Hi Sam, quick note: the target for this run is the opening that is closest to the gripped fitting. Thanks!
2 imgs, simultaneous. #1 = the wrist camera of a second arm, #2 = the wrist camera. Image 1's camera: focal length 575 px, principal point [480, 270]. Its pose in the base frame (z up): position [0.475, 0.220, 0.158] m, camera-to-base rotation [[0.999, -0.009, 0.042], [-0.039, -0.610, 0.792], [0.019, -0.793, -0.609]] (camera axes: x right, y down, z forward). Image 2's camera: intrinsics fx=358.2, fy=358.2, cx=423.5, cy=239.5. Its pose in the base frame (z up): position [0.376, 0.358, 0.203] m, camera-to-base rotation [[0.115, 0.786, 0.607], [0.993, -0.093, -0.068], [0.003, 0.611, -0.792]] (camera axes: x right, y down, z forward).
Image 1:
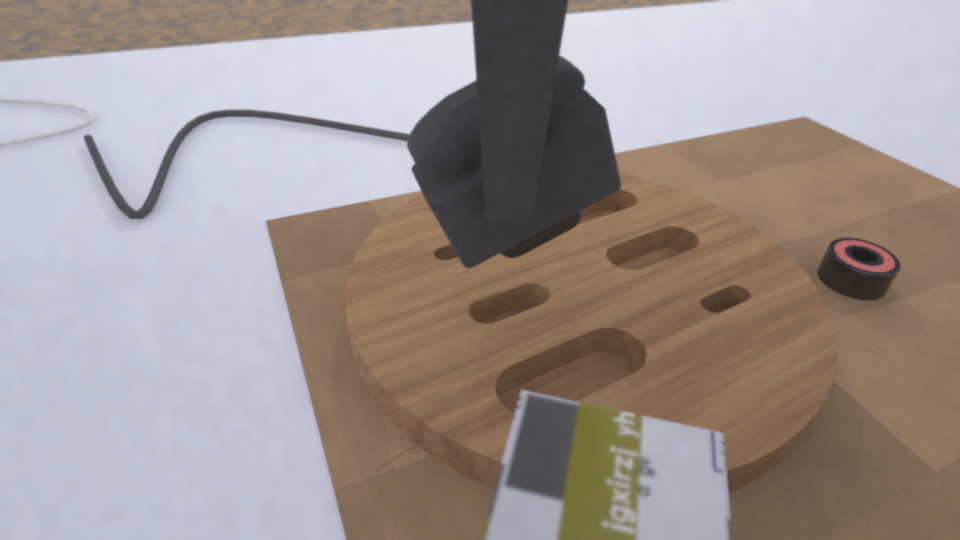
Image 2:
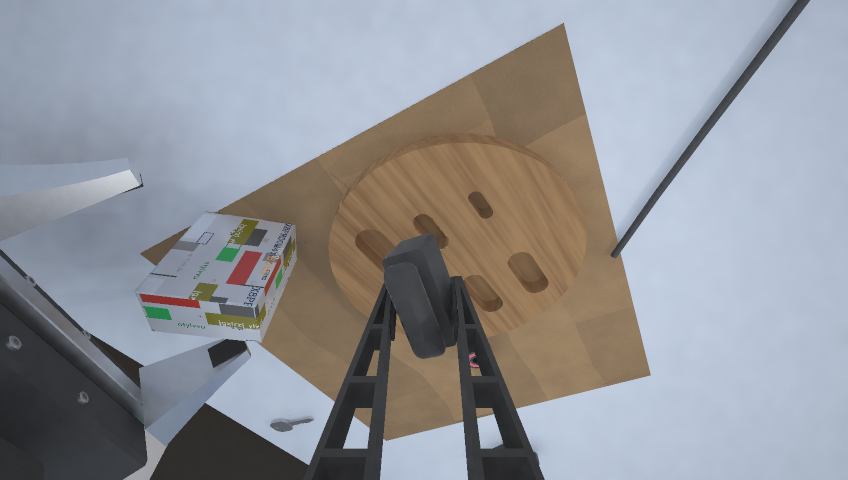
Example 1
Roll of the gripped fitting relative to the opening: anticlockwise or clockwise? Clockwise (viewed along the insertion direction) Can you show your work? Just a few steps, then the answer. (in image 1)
Across its tip, its midline runs from [501, 252] to [578, 212]
Matched to the opening, that would run from [505, 257] to [573, 207]
So it's rolled about 12° clockwise
So: clockwise
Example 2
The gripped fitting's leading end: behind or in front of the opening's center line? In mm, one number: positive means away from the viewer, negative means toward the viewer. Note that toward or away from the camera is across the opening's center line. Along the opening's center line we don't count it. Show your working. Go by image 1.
Image 1: tip at [540, 232], opening at [509, 301]
Image 2: tip at [435, 272], opening at [431, 233]
Let g be the gap along the axis, d the offset away from image 1's camera, and s the offset to the right in image 1
s ≈ 7.0 mm
In image 1 it looks 19.5 mm out along the axis: 0.76 g + 0.65 d - 0.02 s = 19.5
In image 2 it looks 1.5 mm across the axis (right is positive): 1.0 d - 0.07 s = 1.5
Solving: g = 24.1 mm, d = 2.0 mm
So: 2.0
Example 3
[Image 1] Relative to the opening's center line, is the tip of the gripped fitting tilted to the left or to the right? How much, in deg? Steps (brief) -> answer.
Tip at [540, 232]
10 mm back along its center line: [530, 207]
If it were straight, that would be at [543, 200]
The difference has a component of 12.3 px to the left
At about 3.82 px/mm, that's 12.3 / 3.82 = 3.2 mm
Its back end leans asin(3.2 / 10) = 19° that way, so its tip points to the right
So: 19 deg right
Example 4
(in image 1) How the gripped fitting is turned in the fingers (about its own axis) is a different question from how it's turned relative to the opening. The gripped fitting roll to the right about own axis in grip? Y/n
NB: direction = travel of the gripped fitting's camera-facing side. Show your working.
Across its tip, its midline runs from [501, 252] to [578, 212]
Square in the fingers, that would run from [498, 242] to [583, 222]
So it's rolled about 21° to the right
So: yes
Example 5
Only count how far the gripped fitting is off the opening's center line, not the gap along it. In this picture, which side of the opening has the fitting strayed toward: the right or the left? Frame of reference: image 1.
It has strayed toward the right.
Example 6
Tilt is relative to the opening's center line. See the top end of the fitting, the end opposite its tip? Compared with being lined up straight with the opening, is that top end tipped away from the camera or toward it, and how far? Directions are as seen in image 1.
Toward the camera, 15 degrees.
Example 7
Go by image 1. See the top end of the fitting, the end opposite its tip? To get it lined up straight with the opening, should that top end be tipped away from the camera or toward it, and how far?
Away from the camera, 15 degrees.
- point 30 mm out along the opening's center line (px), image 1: [515, 215]
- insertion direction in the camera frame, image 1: [-0.02, 0.79, 0.61]
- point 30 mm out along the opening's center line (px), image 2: [432, 270]
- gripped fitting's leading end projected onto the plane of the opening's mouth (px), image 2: [434, 243]
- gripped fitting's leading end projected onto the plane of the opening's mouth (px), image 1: [533, 299]
